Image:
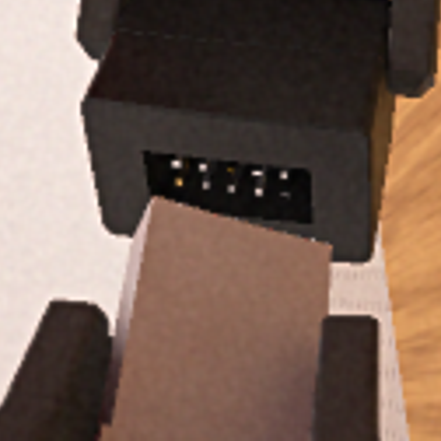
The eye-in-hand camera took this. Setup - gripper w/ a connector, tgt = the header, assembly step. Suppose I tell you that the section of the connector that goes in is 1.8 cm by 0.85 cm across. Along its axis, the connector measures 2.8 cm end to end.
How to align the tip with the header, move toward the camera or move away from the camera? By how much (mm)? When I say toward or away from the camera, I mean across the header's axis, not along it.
6 mm away
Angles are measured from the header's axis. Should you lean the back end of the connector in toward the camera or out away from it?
toward
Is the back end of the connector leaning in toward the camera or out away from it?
away
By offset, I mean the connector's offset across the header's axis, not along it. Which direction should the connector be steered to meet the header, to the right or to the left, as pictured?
It should be steered to the left.
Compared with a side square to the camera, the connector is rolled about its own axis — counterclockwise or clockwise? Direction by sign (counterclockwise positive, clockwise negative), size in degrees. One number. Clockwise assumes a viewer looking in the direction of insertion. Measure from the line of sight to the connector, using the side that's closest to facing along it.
-13
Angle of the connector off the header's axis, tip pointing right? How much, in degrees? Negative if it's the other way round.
-7
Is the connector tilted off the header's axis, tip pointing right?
No
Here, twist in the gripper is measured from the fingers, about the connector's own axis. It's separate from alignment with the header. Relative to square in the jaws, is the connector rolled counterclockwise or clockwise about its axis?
Clockwise
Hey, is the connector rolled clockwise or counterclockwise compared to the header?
Clockwise
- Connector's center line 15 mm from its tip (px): (215, 368)
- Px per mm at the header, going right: 9.2
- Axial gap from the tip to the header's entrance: 13 mm
